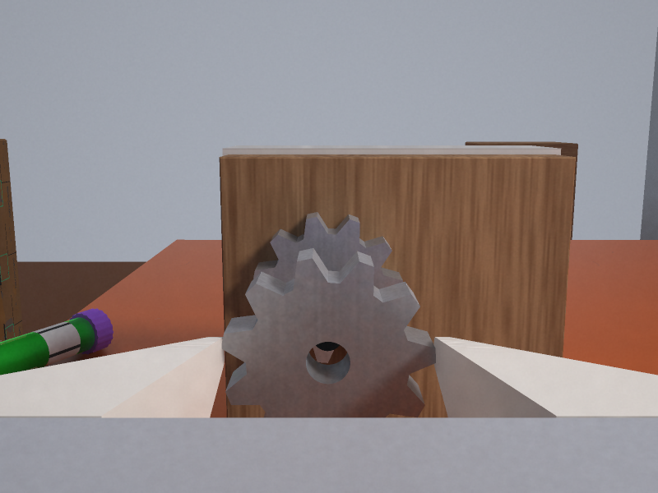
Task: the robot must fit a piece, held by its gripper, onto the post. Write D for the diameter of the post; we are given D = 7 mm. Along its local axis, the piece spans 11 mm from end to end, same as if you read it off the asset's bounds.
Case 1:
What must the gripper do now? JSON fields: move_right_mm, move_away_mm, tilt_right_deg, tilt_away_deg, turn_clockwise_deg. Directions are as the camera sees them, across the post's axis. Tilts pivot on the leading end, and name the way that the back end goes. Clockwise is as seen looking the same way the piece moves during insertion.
{"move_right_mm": -0.1, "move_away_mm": -0.2, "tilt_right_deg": 0, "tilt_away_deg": 0, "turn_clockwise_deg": 0}
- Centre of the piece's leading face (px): (328,345)
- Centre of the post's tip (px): (327,336)
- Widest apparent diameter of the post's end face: 30 px
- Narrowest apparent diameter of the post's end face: 28 px
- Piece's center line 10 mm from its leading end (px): (328,360)
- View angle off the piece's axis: 19°
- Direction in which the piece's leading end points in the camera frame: [0.00, -0.18, 0.98]
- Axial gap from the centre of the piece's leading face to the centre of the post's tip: 0.005 m
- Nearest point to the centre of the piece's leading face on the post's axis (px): (327,344)
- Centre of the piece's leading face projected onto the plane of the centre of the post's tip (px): (328,337)
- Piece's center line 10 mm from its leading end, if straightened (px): (328,360)
